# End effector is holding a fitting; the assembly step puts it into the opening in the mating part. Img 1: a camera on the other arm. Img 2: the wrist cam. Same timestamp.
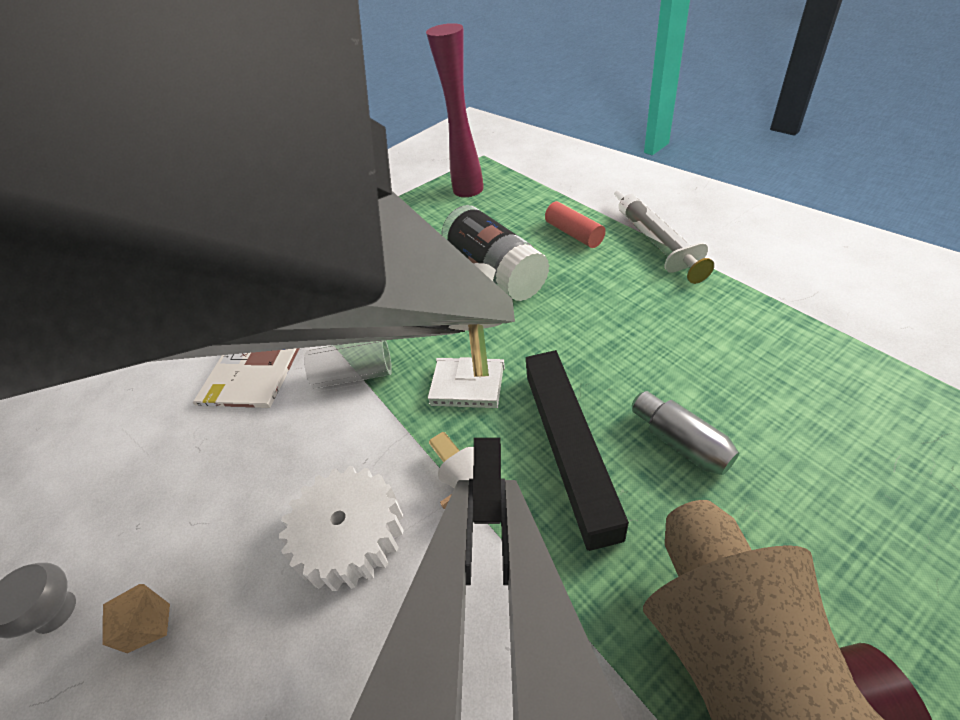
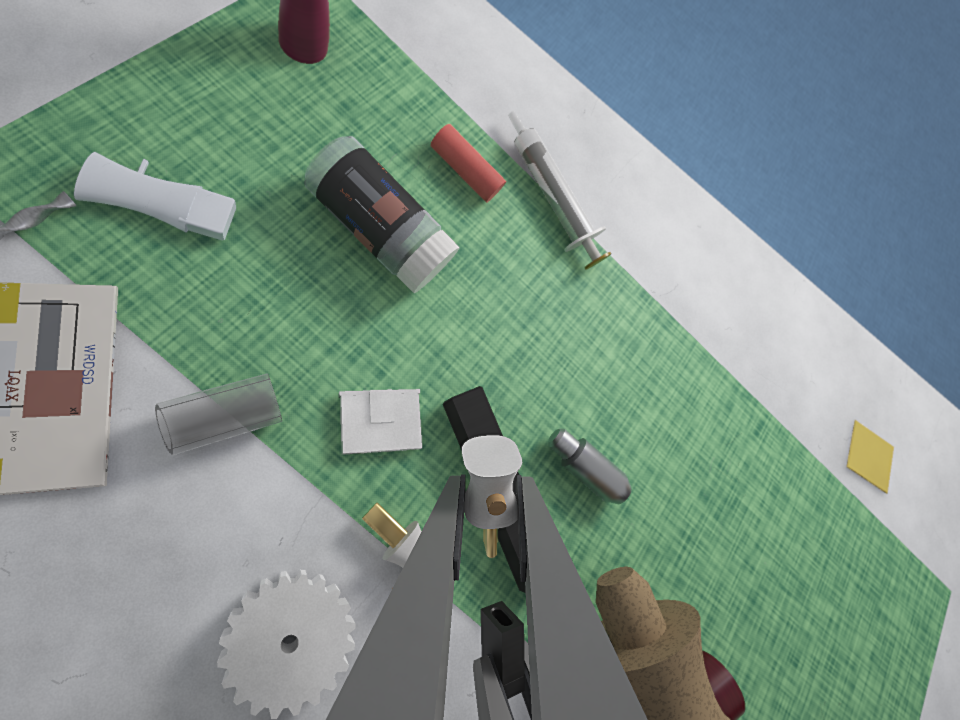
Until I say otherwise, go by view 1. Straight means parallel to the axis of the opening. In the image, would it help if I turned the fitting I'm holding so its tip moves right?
No
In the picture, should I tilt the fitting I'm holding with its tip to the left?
Yes
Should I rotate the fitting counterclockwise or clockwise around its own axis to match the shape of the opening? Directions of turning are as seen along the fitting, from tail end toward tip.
Counterclockwise
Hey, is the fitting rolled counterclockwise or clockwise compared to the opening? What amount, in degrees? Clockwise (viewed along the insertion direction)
20 deg clockwise
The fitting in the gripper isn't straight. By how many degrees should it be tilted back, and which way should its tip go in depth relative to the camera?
15°, tip toward the camera
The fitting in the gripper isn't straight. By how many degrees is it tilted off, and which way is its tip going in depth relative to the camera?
15°, tip away from the camera
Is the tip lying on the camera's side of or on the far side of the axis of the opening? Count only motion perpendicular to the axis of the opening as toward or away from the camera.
Far side
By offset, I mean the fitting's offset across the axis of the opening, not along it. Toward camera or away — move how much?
3.8 mm toward the camera.
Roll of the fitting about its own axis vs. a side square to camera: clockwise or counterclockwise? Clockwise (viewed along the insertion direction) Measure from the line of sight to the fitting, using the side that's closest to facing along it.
Clockwise
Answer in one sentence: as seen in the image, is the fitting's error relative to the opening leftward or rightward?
Its error is leftward.
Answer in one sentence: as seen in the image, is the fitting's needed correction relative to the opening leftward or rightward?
Its needed correction is rightward.
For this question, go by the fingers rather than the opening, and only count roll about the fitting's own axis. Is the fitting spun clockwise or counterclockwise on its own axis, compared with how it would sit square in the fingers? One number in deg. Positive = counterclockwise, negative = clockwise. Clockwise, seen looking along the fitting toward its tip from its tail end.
+11
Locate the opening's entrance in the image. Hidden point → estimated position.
(487, 441)
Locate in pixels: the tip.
(481, 376)
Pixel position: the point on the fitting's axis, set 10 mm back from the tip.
(478, 349)
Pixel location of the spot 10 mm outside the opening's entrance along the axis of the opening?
(487, 413)
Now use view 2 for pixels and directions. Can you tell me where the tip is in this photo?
(490, 547)
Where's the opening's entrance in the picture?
(501, 616)
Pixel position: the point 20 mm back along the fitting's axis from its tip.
(490, 503)
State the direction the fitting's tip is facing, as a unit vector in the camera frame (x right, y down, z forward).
[-0.01, 0.90, 0.44]
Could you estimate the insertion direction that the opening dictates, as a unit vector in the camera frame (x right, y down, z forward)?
[0.02, 0.98, 0.17]
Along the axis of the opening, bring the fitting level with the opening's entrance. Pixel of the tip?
(491, 612)
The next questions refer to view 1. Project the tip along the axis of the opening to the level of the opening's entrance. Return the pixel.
(481, 444)
